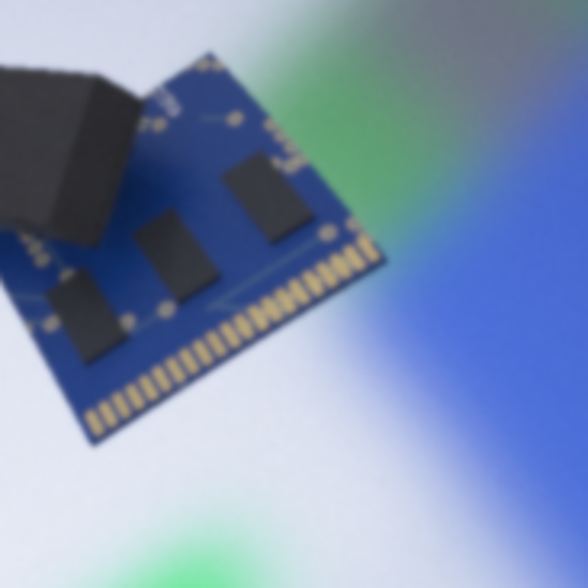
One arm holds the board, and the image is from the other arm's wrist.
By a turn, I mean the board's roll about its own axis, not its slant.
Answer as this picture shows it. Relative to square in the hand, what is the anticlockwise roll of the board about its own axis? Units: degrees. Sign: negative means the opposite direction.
-18.7

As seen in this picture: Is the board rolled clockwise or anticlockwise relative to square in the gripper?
Clockwise

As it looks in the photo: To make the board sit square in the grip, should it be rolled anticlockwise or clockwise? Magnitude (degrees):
18.7° anticlockwise
